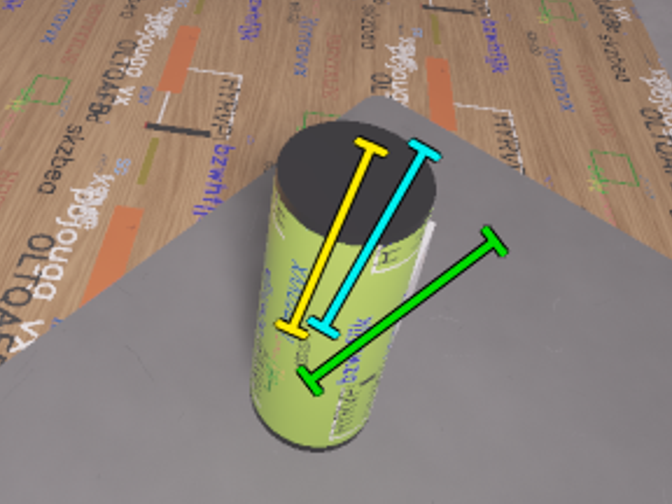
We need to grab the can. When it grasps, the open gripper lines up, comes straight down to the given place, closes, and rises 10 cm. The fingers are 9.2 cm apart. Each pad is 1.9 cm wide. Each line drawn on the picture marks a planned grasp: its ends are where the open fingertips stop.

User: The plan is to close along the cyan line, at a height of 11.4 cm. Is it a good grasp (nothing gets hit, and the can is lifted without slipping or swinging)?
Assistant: Yes
